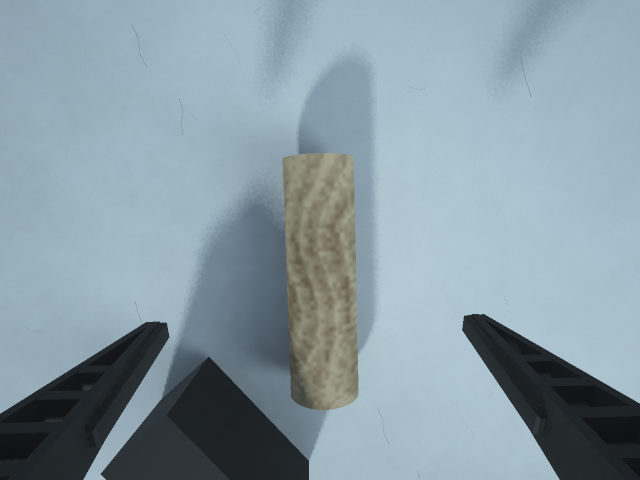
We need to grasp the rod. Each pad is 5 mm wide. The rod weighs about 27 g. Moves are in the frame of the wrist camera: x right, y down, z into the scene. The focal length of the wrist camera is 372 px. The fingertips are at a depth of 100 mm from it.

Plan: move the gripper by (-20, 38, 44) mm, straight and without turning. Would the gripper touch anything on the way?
Yes
